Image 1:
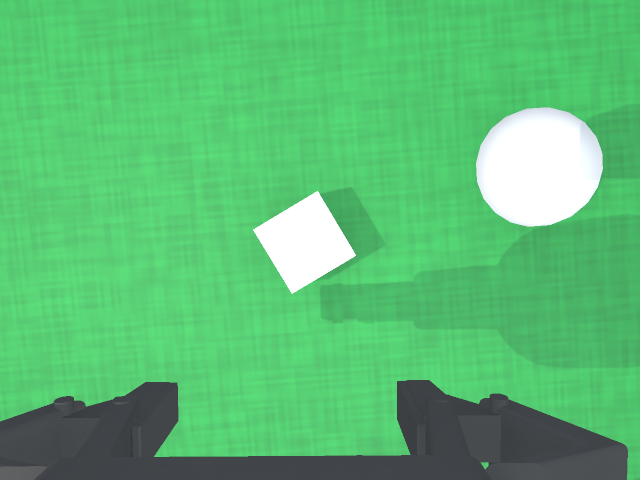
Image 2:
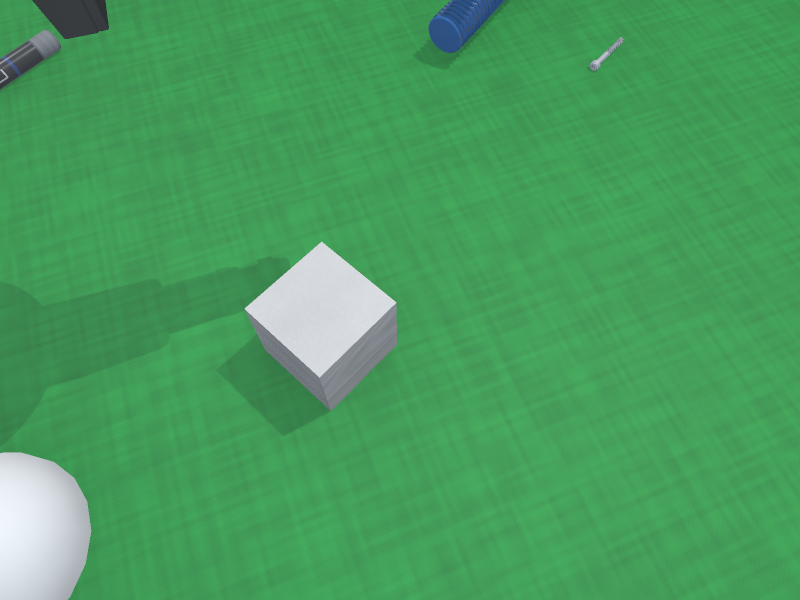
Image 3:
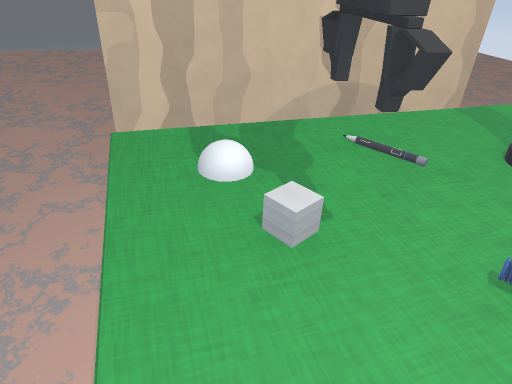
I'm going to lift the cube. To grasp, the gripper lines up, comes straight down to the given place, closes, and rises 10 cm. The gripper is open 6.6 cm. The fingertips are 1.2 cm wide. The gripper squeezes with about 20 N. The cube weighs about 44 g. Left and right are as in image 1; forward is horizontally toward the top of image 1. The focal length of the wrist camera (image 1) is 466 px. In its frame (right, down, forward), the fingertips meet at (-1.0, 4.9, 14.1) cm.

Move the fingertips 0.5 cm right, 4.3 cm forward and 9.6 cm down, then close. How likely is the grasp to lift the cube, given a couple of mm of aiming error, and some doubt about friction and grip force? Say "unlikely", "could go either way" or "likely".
likely

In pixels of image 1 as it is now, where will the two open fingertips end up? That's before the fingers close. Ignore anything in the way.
(243, 241) and (375, 240)

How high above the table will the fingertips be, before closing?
2.9 cm
